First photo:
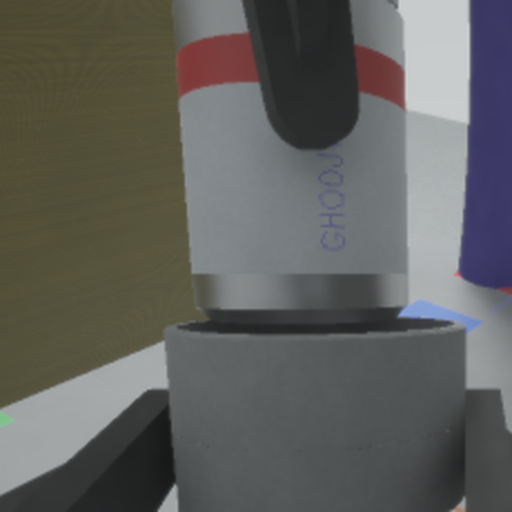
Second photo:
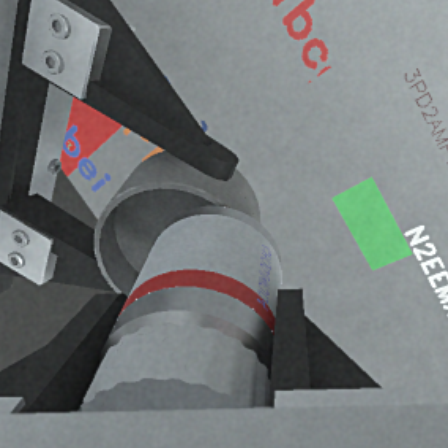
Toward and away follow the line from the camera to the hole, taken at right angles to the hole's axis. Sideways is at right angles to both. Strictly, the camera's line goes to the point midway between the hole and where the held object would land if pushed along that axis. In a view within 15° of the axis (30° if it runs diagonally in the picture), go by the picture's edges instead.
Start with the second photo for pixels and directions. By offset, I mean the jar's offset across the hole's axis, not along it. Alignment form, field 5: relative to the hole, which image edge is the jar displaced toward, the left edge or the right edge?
Right edge
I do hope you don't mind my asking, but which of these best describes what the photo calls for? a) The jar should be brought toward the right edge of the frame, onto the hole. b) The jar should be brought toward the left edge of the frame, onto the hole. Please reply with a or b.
b
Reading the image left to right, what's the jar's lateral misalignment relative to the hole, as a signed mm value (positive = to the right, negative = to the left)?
+10.3 mm
